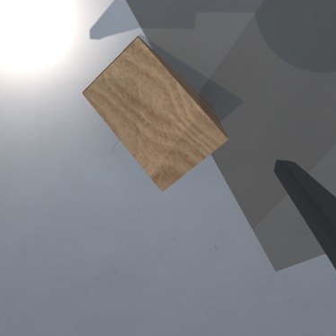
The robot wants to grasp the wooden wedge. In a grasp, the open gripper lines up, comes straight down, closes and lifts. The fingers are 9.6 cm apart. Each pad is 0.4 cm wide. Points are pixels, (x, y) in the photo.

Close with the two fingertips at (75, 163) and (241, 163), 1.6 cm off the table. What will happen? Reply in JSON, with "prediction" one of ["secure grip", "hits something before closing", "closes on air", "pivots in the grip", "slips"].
{"prediction": "slips"}
